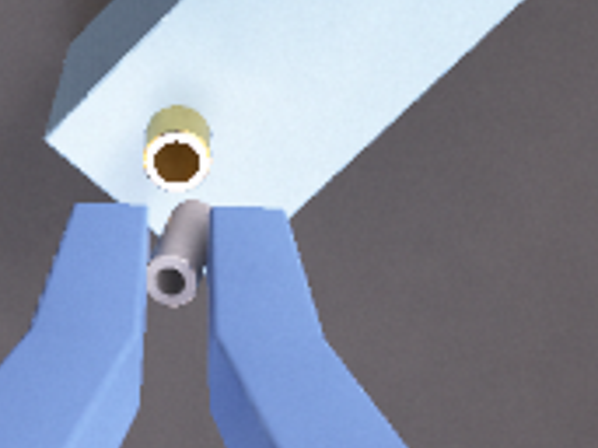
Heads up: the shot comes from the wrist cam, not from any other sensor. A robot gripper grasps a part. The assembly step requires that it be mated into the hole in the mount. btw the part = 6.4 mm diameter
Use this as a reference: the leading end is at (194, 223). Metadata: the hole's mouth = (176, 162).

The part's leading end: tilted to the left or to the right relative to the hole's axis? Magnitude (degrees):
right, 10.8°
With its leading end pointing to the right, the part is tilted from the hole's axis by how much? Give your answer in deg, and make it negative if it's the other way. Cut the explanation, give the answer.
10.8
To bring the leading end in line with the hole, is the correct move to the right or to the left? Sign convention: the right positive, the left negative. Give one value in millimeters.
-3
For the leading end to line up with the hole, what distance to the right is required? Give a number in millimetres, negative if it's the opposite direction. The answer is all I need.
-3
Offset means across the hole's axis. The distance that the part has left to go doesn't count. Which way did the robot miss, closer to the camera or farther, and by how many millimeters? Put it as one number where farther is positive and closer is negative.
-2 mm
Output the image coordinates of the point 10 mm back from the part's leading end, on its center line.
(178, 262)
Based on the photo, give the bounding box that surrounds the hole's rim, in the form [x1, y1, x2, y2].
[153, 140, 200, 184]
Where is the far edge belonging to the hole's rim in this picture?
(176, 184)
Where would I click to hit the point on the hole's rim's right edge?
(200, 163)
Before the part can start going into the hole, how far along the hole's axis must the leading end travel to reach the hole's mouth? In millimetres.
21 mm
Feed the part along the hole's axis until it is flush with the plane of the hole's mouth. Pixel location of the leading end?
(195, 149)
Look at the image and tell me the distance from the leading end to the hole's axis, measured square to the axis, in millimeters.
3 mm
